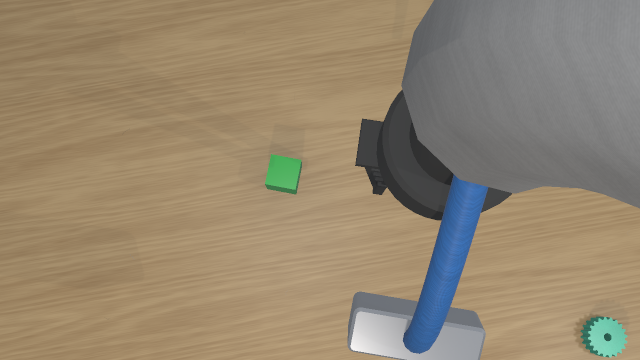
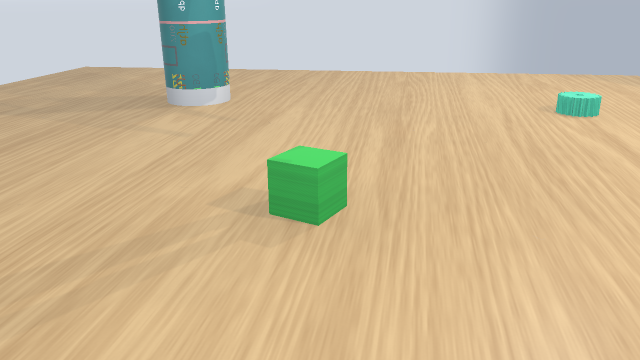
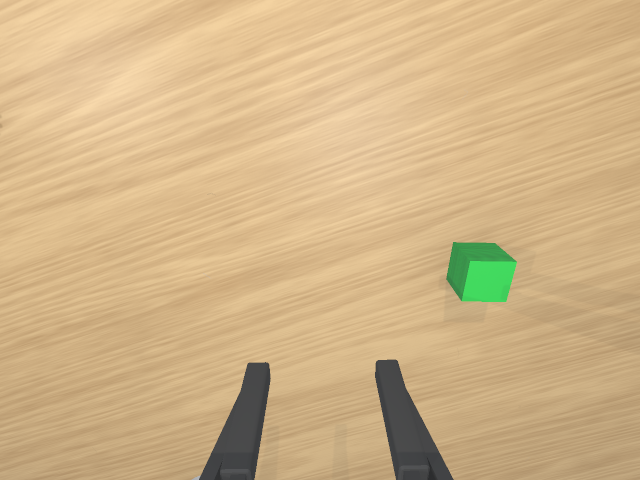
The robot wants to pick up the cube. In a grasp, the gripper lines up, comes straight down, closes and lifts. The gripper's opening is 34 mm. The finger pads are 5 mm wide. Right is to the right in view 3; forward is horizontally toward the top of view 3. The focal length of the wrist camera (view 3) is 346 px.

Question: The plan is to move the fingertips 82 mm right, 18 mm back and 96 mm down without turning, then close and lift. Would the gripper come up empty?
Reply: Yes
